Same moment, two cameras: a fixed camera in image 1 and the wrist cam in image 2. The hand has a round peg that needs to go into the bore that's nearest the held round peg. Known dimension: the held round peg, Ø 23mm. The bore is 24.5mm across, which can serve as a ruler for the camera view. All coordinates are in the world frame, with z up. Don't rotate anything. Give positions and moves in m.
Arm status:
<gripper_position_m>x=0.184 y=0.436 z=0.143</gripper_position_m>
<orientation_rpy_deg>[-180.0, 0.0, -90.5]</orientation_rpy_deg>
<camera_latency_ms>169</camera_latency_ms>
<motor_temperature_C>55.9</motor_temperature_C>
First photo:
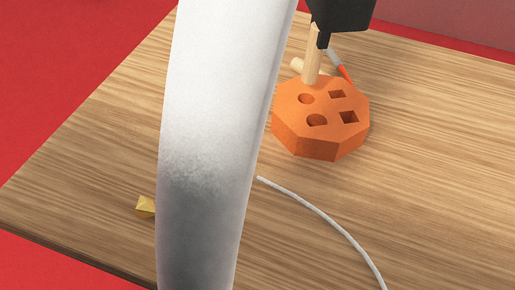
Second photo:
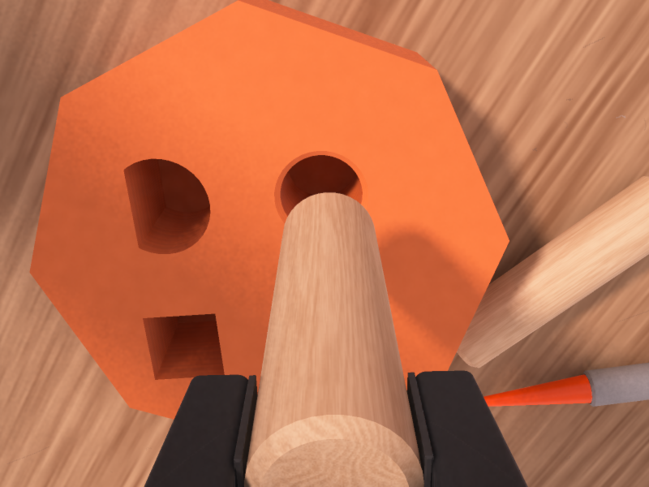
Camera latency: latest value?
169 ms

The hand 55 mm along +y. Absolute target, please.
x=0.184 y=0.491 z=0.143
